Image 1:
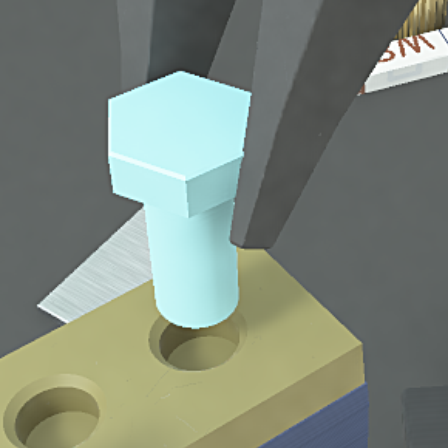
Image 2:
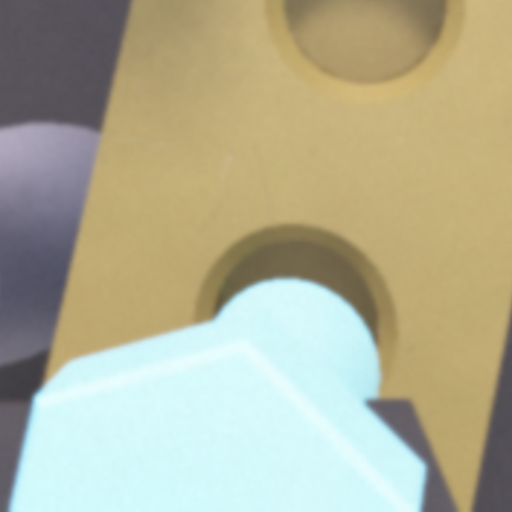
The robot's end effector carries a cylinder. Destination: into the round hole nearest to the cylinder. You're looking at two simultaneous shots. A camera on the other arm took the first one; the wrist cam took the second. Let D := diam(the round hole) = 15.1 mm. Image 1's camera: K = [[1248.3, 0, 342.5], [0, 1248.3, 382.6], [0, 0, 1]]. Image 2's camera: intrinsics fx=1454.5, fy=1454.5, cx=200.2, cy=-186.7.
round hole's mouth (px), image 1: (198, 334)
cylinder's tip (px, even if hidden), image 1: (197, 300)
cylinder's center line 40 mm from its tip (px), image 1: (182, 124)
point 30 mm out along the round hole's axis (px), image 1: (171, 211)
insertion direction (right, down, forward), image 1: [0.06, 0.65, 0.76]
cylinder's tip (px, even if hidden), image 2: (291, 368)
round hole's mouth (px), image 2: (294, 329)
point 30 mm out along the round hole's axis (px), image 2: (275, 425)
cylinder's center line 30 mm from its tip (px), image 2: (228, 501)
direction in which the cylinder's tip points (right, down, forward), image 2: [0.20, 0.09, 0.98]
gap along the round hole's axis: 0.008 m
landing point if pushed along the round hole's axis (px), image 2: (295, 346)
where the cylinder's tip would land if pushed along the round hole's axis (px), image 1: (203, 329)

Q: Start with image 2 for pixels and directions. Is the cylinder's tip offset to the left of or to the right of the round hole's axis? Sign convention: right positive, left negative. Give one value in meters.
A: 0.000

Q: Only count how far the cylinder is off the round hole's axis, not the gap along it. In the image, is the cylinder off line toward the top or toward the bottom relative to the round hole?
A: Toward the bottom

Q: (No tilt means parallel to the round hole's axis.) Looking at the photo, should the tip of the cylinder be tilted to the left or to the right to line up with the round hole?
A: To the left.

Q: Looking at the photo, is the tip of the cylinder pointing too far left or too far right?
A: It's pointing too far right.

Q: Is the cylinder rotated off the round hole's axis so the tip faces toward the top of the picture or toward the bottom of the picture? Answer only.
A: up

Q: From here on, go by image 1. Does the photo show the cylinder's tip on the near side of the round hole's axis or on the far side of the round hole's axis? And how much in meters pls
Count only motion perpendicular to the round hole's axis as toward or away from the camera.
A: far side, 0.001 m

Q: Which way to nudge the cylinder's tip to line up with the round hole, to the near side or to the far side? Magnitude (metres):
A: near side, 0.001 m
